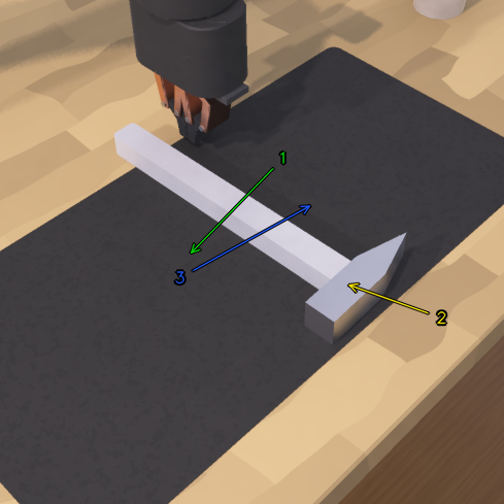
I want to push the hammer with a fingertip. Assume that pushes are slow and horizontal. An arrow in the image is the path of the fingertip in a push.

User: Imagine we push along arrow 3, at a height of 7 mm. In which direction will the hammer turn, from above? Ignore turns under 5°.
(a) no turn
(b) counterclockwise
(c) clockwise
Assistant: c

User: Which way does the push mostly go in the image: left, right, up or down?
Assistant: right

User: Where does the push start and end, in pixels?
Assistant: From (192, 270) to (309, 206)
